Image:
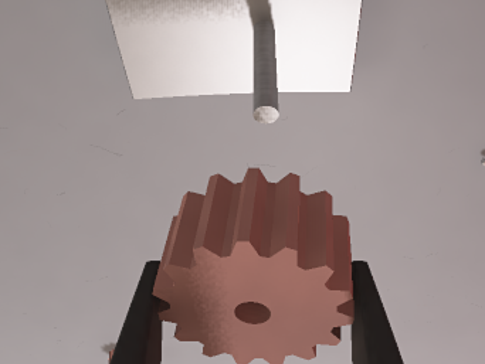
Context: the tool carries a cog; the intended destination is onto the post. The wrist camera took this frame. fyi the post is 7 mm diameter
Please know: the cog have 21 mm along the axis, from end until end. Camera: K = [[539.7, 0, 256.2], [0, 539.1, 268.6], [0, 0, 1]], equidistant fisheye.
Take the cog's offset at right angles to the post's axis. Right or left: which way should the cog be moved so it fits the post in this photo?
right
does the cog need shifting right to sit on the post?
yes
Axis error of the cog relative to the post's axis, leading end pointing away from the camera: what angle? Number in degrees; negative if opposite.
14
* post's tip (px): [265, 114]
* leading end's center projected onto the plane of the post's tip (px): [259, 108]
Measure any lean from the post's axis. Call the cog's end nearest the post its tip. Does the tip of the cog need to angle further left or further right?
Further left
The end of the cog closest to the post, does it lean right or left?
It leans right.
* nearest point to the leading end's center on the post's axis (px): [268, 244]
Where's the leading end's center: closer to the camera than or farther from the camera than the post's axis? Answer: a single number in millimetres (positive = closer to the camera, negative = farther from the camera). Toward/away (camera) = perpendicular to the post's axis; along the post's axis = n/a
2.6
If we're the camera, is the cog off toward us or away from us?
toward us
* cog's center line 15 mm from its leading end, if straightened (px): [261, 300]
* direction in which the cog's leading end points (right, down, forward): [0.08, -0.74, 0.66]
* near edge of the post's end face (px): [265, 106]
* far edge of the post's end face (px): [266, 123]
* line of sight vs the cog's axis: 45°
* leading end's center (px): [260, 239]
